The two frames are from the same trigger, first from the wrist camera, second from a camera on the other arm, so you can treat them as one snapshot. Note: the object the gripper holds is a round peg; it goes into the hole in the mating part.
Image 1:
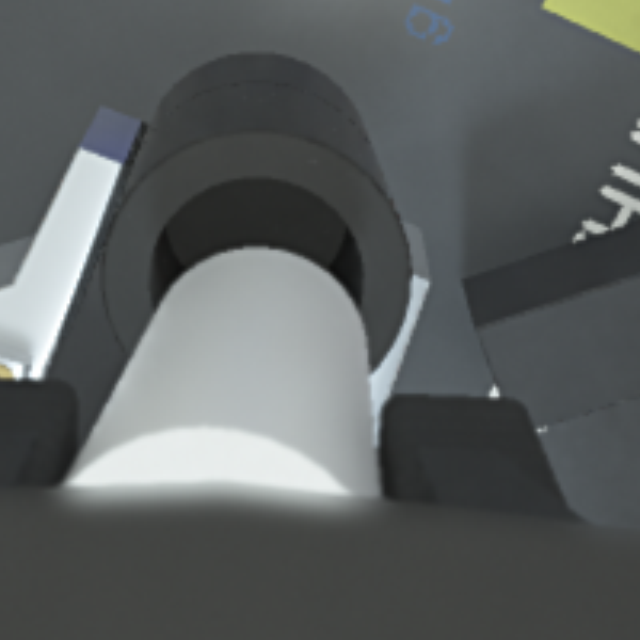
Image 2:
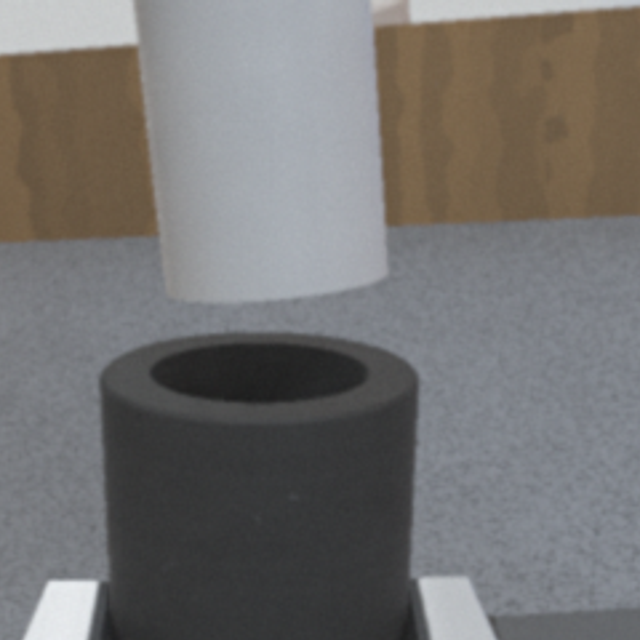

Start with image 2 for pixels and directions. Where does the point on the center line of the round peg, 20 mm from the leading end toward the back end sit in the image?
(256, 47)
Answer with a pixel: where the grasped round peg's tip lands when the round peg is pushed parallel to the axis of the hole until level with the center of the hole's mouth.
(276, 381)
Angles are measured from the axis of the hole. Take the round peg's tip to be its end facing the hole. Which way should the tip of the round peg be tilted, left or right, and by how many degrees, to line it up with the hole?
Left, 5 degrees
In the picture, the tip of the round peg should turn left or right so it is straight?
left
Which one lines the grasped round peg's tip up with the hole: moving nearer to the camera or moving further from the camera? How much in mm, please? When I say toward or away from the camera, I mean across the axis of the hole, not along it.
further, 4 mm
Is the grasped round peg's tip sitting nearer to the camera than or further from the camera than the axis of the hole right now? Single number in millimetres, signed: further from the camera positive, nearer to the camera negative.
-4
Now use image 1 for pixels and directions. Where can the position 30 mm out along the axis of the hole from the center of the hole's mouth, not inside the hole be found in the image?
(256, 410)
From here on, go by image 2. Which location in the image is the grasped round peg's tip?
(276, 281)
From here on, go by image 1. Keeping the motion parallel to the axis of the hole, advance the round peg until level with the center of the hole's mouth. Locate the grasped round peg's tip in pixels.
(257, 318)
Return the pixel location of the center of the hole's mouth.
(256, 281)
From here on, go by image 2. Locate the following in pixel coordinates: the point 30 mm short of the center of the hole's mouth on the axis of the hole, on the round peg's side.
(259, 35)
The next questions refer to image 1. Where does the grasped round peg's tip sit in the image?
(257, 355)
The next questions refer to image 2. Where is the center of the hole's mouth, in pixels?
(259, 371)
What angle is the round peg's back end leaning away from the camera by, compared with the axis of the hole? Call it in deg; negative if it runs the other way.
4
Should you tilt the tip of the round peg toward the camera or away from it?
away
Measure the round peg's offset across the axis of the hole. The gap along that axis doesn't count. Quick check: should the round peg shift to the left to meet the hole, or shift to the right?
It should shift to the left.
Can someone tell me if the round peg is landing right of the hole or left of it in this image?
It's landing right of it.
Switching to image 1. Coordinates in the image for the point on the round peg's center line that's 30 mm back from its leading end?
(232, 477)
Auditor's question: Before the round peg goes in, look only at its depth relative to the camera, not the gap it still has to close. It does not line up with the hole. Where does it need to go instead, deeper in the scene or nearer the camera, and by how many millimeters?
Nearer the camera, 4 mm
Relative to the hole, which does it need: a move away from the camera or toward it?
toward
